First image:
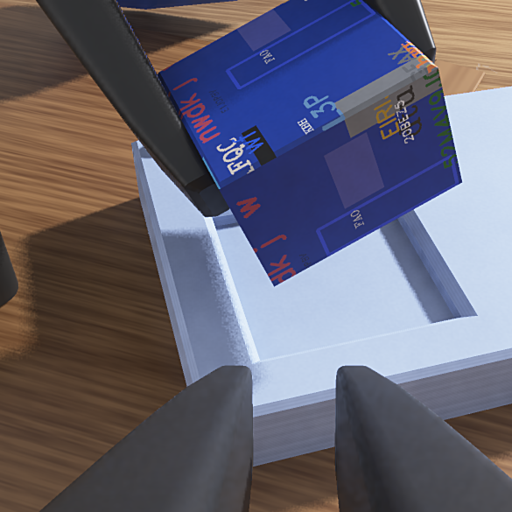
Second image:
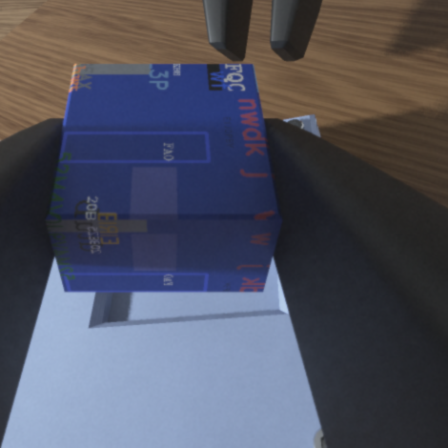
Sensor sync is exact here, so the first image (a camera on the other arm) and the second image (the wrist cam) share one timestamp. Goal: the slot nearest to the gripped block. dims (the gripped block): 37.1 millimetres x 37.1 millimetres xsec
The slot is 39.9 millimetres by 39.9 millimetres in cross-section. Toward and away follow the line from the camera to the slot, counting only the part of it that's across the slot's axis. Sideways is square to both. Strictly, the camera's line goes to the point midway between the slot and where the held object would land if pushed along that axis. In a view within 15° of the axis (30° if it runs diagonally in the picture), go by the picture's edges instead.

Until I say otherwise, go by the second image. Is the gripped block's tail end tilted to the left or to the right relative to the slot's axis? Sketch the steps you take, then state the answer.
Lower end at (163, 209)
20 mm back along its center line: (163, 148)
If it were straight, that would be at (127, 148)
The difference has a component of 31.4 px to the right
At about 5.31 px/mm, that's 31.4 / 5.31 = 5.9 mm
Its tail end leans asin(5.9 / 20) = 17° that way, so its lower end points to the left
So: Right

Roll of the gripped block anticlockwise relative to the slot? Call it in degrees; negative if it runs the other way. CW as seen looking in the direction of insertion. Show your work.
Across its lower end, its midline runs from (79, 209) to (247, 209)
Matched to the slot, that would run from (81, 202) to (248, 216)
So it's rolled about 5° anticlockwise
So: +5

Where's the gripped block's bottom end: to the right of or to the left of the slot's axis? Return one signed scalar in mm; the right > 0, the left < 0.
-2.5

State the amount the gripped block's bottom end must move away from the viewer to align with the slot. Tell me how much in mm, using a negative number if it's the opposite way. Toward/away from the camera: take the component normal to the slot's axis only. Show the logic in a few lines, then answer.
The second image: lower end at (163, 209), slot at (189, 230)
The first image: lower end at (326, 178), slot at (330, 257)
Let g be the gap along the axis, d the offset away from the second image's camera, and s the offset to the right in the second image
s ≈ -2.5 mm
In the second image it looks 6.4 mm out along the axis: 0.63 g + 0.78 d + 0.01 s = 6.4
In the first image it looks 14.8 mm out along the axis: 0.72 g - 0.43 d - 0.55 s = 14.8
Solving: g = 15.9 mm, d = -4.6 mm
So: +4.6

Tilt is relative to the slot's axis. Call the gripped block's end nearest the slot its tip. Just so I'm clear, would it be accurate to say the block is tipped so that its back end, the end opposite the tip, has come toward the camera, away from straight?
Yes

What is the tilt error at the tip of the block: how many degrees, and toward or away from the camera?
12° away from the camera
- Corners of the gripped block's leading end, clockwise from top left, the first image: (215, 172), (369, 87), (457, 184), (277, 284)
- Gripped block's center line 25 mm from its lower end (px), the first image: (283, 70)
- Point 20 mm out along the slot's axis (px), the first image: (338, 178)
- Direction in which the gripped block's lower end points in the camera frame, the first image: [0.32, 0.57, 0.76]
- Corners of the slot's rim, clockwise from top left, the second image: (125, 176), (268, 153), (277, 304), (98, 318)
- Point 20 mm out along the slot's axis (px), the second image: (159, 178)
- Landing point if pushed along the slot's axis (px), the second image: (188, 249)
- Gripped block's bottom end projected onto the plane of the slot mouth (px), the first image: (322, 240)
